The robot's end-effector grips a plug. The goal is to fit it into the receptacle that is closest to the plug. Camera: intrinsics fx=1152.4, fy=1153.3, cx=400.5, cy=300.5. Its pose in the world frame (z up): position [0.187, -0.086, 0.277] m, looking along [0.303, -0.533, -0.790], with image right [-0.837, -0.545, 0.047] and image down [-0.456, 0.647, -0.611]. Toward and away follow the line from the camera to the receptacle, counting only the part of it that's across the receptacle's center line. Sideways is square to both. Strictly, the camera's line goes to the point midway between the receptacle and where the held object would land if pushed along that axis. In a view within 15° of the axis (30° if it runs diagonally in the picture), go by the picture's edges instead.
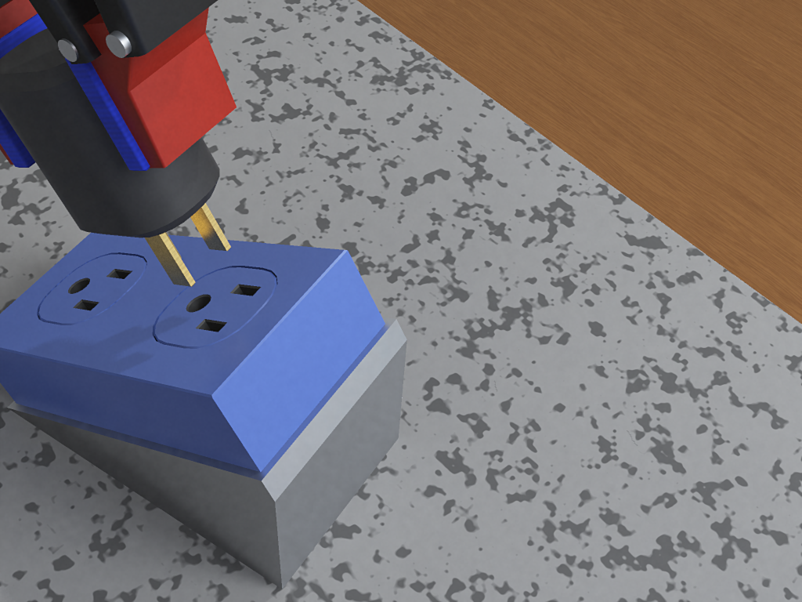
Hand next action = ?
It's lined up and straight, so guide it straight in.
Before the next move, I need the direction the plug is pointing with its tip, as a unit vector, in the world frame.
[-0.50, 0.00, -0.87]
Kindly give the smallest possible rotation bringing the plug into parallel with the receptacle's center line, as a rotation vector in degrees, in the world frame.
[0, 0, 0]
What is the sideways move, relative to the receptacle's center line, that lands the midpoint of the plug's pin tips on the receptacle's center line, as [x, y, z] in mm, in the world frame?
[-0.2, 0.0, 0.1]
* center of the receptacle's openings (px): [214, 305]
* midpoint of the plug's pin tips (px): [189, 265]
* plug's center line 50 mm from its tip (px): [75, 78]
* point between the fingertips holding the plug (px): [117, 136]
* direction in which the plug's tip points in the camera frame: [0.37, 0.76, 0.54]
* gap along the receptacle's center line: 12 mm
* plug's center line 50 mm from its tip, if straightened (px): [74, 78]
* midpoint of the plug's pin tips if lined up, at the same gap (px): [189, 265]
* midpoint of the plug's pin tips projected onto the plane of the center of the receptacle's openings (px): [213, 305]
